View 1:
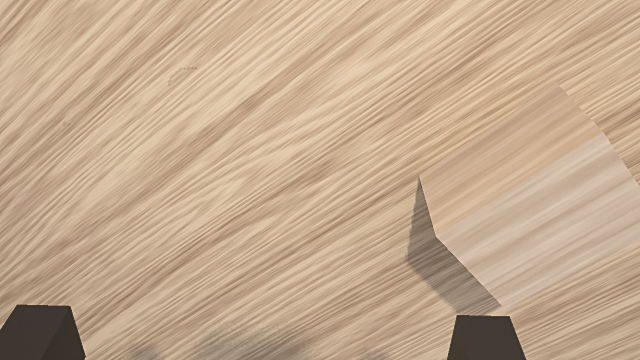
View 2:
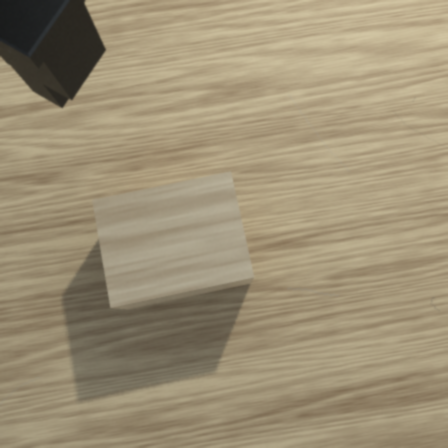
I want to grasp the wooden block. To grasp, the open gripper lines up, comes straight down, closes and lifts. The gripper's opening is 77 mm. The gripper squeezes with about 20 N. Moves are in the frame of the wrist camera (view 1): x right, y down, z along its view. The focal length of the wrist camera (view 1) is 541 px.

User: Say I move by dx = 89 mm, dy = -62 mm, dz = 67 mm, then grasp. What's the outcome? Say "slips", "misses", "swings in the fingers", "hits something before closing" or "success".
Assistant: slips
